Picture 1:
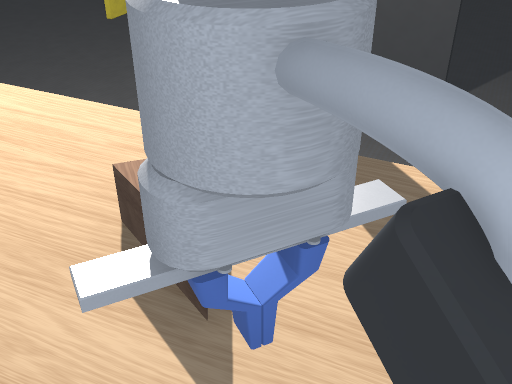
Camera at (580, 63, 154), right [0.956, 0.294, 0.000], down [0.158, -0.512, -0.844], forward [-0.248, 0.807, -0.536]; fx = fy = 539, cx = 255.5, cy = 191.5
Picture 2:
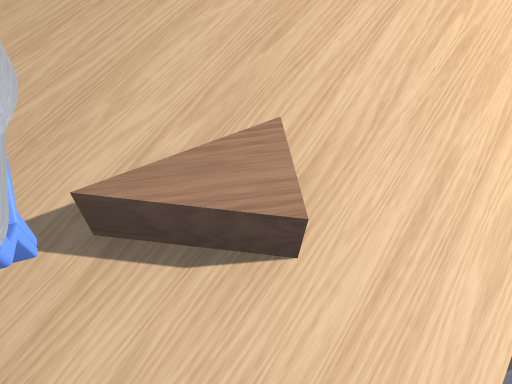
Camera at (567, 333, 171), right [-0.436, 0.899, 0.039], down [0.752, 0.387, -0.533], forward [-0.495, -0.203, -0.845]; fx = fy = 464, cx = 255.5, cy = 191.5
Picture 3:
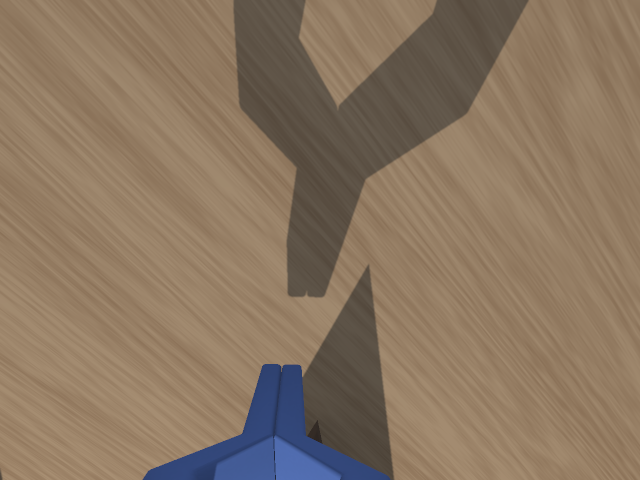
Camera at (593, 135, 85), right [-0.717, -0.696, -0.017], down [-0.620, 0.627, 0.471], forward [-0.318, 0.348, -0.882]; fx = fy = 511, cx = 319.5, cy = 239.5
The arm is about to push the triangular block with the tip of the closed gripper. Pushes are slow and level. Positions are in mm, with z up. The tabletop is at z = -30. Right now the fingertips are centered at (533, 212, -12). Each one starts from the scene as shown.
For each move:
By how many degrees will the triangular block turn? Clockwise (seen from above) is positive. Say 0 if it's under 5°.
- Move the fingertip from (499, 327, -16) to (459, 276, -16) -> -41
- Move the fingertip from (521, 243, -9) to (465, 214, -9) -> 43
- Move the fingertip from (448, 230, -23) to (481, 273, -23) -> -44
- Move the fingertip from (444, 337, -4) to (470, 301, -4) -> 8
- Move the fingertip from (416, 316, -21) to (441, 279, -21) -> -12
